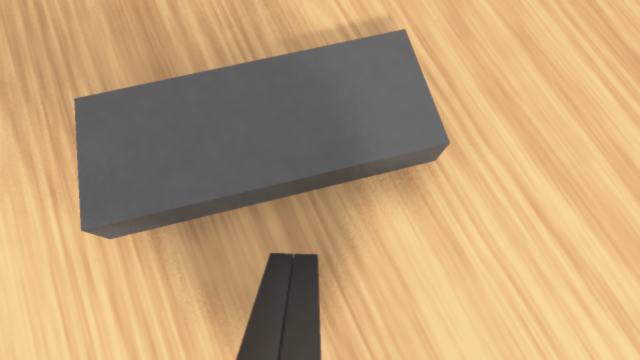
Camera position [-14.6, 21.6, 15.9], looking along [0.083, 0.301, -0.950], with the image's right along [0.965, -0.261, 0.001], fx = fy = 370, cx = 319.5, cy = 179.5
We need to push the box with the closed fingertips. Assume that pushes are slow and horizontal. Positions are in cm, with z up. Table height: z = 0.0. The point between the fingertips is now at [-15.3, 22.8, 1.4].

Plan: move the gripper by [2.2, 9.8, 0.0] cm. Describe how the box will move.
It slides, and turns counterclockwise by about 35° (seen from above).

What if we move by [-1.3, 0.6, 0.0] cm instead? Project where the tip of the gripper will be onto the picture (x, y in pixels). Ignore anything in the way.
[257, 265]

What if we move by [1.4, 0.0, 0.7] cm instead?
[329, 261]
